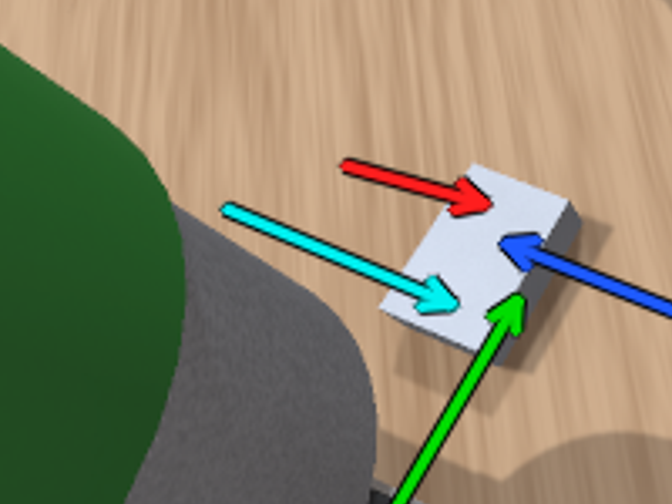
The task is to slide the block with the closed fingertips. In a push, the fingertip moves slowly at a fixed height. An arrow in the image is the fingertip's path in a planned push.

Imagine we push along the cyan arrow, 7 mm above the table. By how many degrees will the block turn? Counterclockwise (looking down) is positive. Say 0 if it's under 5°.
21
